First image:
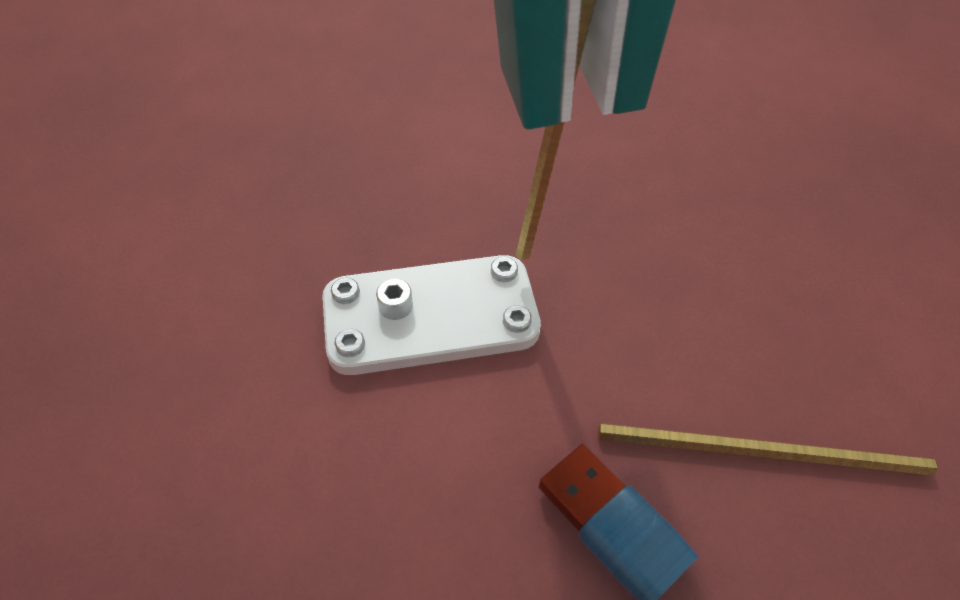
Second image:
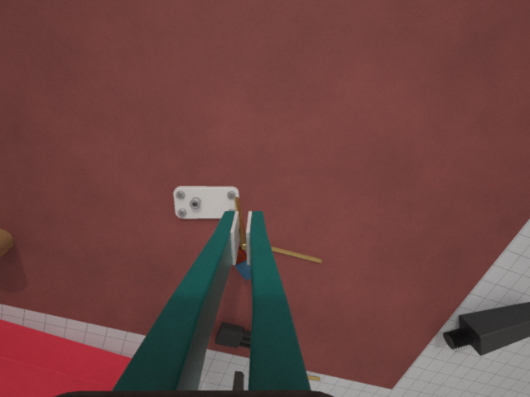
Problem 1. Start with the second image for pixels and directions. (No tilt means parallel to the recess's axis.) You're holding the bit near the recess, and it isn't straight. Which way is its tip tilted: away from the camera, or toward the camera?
away
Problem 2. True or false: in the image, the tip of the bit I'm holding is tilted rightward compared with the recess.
False
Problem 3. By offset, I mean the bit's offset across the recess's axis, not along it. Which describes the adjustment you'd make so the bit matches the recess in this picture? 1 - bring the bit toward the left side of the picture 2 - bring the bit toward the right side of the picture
1
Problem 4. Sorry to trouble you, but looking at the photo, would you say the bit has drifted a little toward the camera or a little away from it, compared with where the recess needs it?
toward
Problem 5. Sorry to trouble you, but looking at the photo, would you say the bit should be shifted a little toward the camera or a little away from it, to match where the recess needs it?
away
